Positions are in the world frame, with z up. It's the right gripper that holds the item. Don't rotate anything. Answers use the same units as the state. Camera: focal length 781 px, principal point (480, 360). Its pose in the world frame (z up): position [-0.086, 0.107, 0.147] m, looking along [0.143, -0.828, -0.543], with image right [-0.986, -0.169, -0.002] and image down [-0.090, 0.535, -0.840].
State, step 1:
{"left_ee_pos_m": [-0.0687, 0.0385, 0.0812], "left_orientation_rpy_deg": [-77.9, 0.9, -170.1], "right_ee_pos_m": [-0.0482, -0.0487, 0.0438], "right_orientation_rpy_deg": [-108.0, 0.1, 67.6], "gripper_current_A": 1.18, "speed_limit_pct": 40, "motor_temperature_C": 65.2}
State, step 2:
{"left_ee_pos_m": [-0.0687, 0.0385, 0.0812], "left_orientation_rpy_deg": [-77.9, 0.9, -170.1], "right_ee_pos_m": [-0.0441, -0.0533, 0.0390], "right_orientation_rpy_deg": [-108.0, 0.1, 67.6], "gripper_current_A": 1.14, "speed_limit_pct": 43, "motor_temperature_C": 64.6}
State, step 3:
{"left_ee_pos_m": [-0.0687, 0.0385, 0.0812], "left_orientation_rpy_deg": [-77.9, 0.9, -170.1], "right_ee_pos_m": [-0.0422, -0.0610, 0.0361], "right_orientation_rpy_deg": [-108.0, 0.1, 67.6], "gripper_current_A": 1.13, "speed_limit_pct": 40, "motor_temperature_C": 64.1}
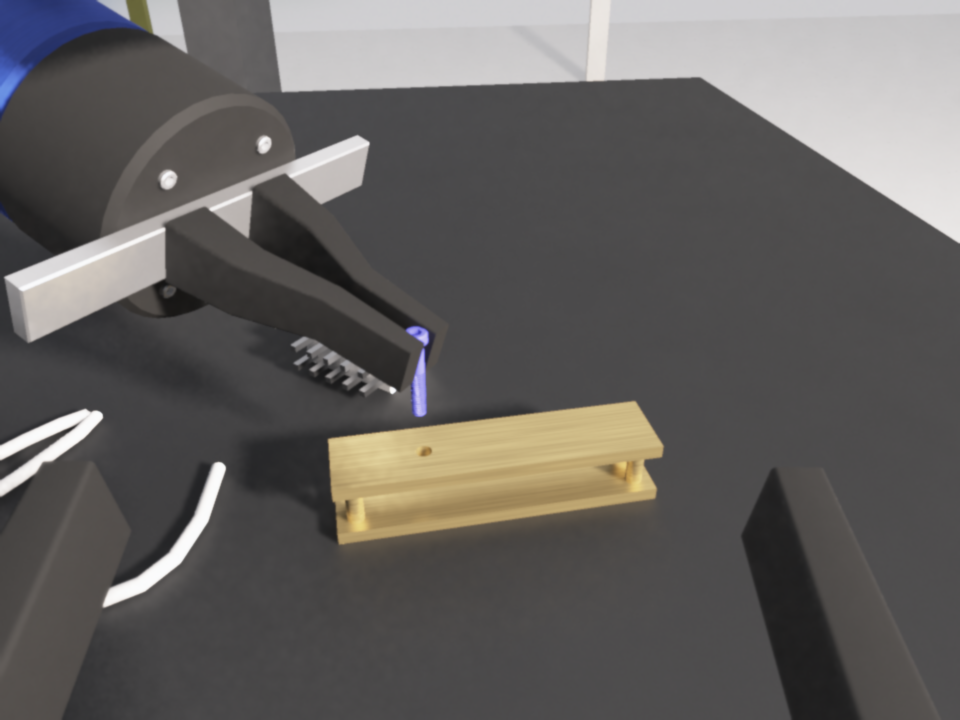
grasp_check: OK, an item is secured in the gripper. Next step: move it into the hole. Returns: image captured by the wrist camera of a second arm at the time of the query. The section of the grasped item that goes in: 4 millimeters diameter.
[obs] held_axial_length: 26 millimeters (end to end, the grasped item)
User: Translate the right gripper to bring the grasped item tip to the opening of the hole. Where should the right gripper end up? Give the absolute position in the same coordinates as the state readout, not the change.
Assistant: [-0.0430, -0.0610, 0.0222]

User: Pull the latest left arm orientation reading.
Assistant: [-77.9, 0.9, -170.1]

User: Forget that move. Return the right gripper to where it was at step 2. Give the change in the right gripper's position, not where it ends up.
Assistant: [-0.0019, 0.0077, 0.0029]

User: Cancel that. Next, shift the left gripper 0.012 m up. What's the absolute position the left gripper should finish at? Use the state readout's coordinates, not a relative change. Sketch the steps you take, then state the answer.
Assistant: Now at [-0.0687, 0.0385, 0.0812]
Move by [0.0000, 0.0000, 0.0120]
x: -0.0687 + 0.0000 = -0.0687
y: 0.0385 + 0.0000 = 0.0385
z: 0.0812 + 0.0120 = 0.0932
=> [-0.0687, 0.0385, 0.0932]
